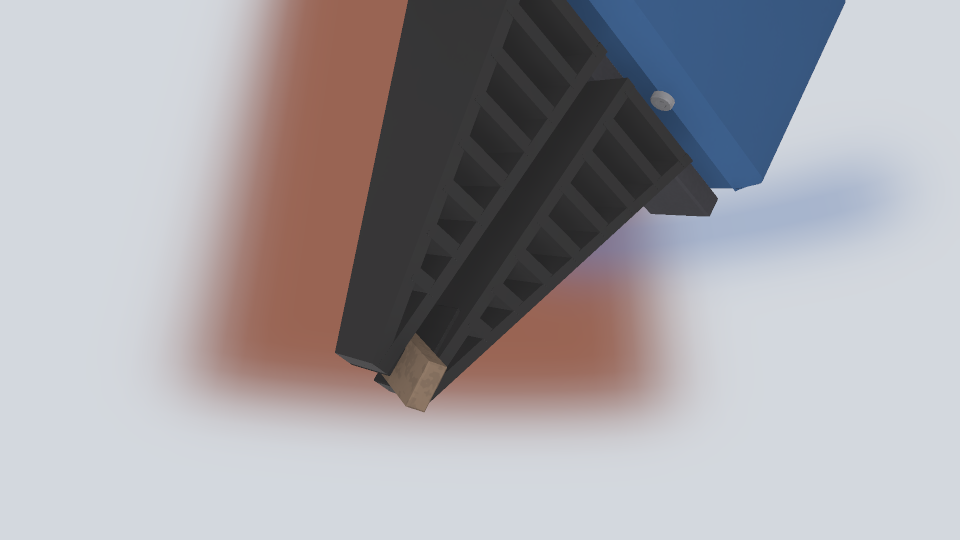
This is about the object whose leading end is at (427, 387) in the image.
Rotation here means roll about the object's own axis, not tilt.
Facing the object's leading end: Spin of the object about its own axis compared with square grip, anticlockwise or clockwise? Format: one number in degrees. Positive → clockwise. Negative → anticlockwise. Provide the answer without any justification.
-16

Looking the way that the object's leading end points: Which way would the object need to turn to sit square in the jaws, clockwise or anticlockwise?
Anticlockwise

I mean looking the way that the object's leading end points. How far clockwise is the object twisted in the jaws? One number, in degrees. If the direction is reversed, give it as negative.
16
